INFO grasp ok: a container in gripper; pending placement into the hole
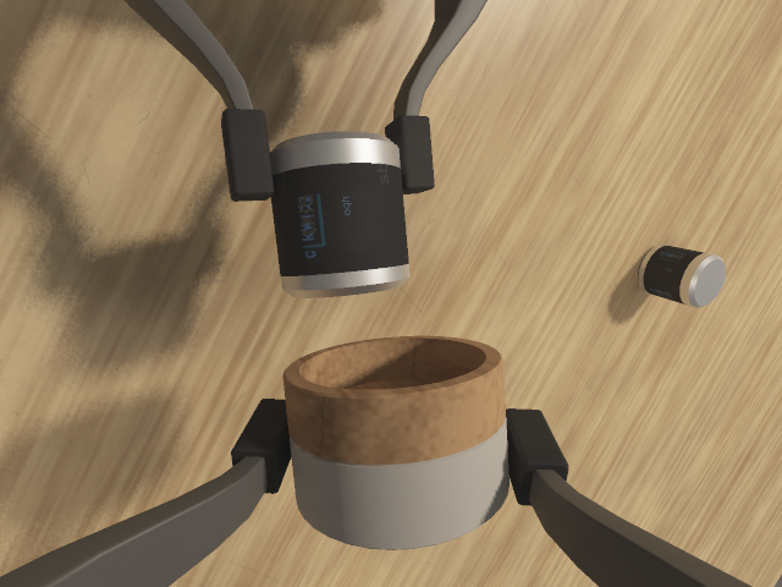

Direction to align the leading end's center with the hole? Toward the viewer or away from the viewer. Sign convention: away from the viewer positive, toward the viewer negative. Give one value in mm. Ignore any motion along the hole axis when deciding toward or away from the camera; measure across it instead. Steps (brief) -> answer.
Leading end at [347, 289], hole at [392, 358]
Gap along the axis ≈ 14.0 mm
Pushed straight in, it lands at [352, 344]
Its miss has a component of 18.3 px away from the viewer
Scale that way ≈ 0.99 px/mm
Offset = 18.3 / 0.99 = 18.5 mm
=> -18.5
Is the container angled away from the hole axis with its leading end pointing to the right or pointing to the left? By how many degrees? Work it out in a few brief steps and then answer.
Leading end at [347, 289]
30 mm back along its center line: [335, 168]
If it were straight, that would be at [337, 168]
The difference has a component of 1.9 px to the left
At about 4.08 px/mm, that's 1.9 / 4.08 = 0.5 mm
Its tail end leans asin(0.5 / 30) = 1° that way, so its leading end points to the right
=> right, 1°
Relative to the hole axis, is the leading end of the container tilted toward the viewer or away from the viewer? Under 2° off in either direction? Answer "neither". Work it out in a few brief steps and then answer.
If it were straight, the container would be seen about 85° from end-on
It's seen about 85° from end-on
Its tail end leans 85 - 85 = 0°
=> neither
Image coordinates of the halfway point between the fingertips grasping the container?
[338, 194]
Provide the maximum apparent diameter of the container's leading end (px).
112 px
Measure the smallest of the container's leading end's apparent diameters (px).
10 px
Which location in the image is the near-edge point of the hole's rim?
[400, 388]
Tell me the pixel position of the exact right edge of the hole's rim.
[482, 350]
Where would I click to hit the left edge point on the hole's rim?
[300, 367]
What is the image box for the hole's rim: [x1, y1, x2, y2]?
[299, 338, 486, 389]
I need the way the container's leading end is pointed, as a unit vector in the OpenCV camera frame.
[0.09, 0.99, 0.11]
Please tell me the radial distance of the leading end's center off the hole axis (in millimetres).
20.6 mm
